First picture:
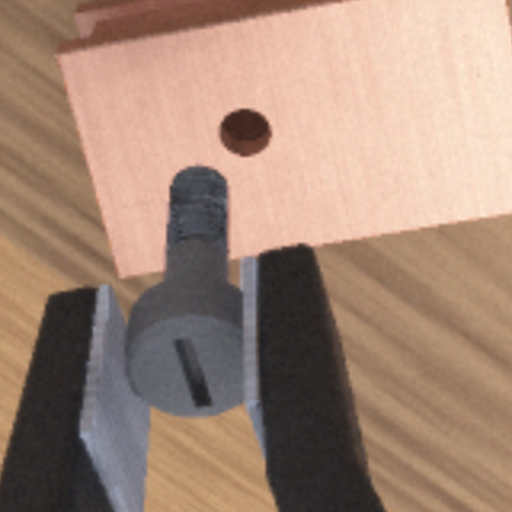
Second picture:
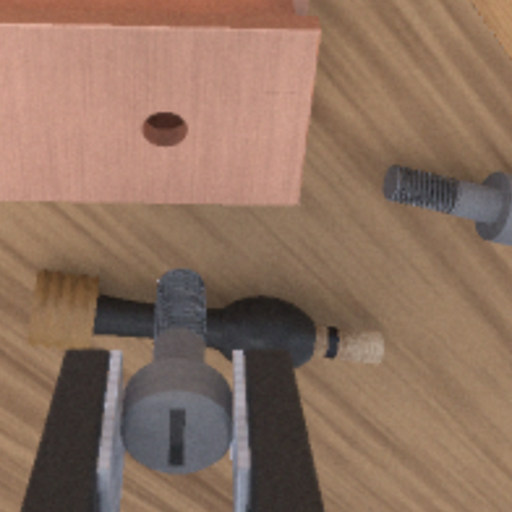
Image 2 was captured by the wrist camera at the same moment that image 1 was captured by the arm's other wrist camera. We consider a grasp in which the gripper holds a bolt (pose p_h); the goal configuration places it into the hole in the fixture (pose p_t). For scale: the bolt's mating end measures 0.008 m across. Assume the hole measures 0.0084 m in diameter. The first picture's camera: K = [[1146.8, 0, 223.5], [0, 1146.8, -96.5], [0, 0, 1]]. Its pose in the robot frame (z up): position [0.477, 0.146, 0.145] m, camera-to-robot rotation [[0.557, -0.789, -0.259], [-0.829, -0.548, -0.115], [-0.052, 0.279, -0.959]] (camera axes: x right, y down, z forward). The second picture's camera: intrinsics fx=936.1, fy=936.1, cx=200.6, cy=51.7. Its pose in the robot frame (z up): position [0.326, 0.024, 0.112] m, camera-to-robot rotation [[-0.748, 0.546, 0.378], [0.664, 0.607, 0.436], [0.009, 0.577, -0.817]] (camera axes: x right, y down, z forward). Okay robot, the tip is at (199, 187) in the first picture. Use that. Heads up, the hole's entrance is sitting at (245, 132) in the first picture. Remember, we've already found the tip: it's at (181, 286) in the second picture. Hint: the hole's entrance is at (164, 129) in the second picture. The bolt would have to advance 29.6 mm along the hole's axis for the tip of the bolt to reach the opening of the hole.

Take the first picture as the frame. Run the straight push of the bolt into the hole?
Not yet. Tilt the bolt's tail end 3.8 degrees left and 9.0 degrees toward the camera, pivoting on its tip. Move the bolt 6 mm right and 7 mm away from the camera. Then guide it straight in.
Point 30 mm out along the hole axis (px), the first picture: (237, 238)
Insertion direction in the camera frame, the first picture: [0.05, -0.28, 0.96]
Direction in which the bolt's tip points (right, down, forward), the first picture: [0.00, -0.43, 0.90]
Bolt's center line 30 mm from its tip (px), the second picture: (177, 433)
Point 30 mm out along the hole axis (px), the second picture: (160, 252)
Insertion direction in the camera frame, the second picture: [-0.01, -0.58, 0.82]
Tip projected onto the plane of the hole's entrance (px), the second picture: (182, 163)
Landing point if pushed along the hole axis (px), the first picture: (212, 90)
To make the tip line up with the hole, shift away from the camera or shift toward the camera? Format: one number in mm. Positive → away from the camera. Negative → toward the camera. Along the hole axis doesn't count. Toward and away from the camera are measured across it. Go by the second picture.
-8
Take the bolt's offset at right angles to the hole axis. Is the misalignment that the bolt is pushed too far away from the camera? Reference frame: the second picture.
Yes
